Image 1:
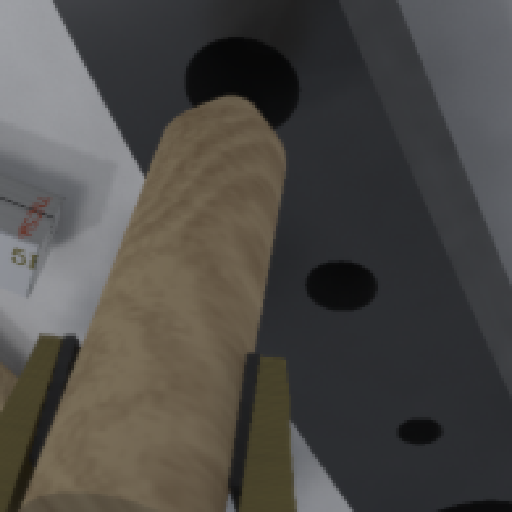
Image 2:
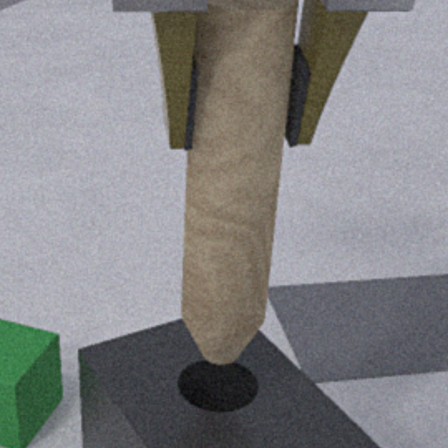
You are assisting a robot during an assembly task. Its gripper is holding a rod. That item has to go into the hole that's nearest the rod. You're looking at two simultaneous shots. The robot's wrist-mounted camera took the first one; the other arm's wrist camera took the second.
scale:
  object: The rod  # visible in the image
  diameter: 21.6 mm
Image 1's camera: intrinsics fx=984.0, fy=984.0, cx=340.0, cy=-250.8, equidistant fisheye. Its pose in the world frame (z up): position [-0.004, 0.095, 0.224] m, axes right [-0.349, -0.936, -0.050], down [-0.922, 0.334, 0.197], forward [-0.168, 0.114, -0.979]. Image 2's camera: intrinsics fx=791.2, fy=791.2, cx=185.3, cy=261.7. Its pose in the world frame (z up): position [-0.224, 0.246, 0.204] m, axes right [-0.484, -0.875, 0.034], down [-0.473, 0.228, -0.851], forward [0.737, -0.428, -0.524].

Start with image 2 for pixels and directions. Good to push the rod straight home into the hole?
Yes. It's lined up and straight, so guide it straight in.
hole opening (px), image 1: (241, 87)
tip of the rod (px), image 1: (233, 117)
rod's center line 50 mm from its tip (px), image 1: (181, 305)
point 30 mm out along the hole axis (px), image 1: (216, 179)
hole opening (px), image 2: (218, 384)
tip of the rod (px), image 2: (220, 352)
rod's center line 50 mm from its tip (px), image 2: (232, 181)
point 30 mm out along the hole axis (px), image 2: (224, 292)
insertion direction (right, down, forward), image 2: [-0.03, 0.85, 0.52]
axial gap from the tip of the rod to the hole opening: 10.9 mm
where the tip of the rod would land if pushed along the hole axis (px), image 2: (218, 384)
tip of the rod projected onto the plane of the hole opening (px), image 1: (241, 87)
